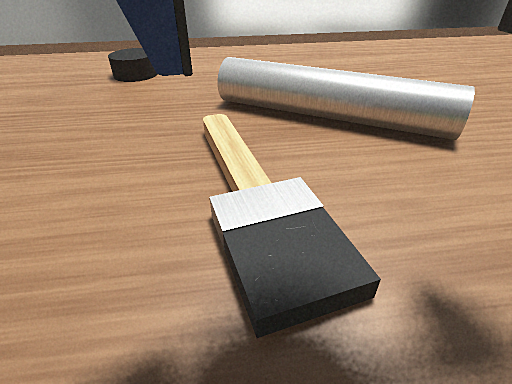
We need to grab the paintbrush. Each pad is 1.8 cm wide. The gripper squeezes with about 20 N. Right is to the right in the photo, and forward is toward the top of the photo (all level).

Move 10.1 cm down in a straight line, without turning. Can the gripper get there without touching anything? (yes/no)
no
